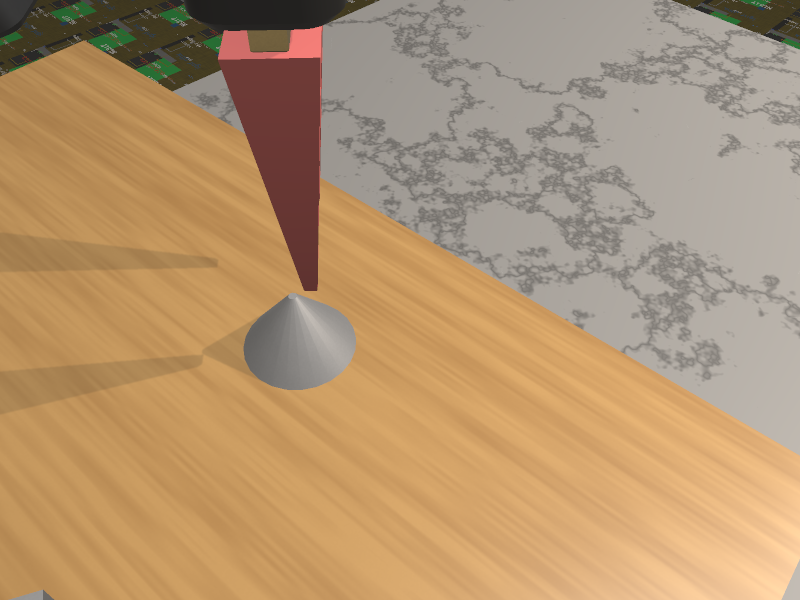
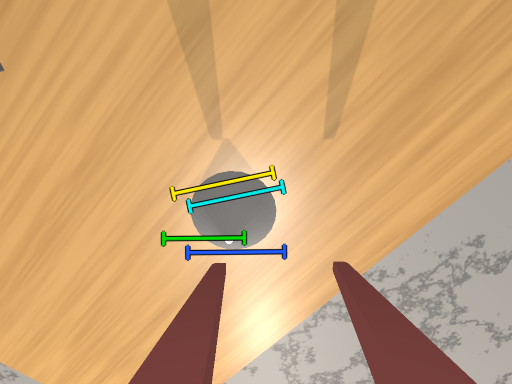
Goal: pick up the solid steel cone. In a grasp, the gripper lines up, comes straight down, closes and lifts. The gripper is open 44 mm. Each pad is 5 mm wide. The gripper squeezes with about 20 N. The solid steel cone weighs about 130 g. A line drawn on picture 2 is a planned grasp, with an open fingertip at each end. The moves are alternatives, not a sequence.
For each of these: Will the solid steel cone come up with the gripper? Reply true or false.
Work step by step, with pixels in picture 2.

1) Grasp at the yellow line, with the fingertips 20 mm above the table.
Open fingertips: [173, 193] and [273, 172]
Way in: clear.
Between the pads: nothing. They close 13 mm to the side of it.
Answer: false

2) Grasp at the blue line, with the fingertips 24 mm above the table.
Open fingertips: [187, 252] and [284, 251]
Way in: clear.
Between the pads: nothing. They close 2 mm to the side of it.
Answer: false
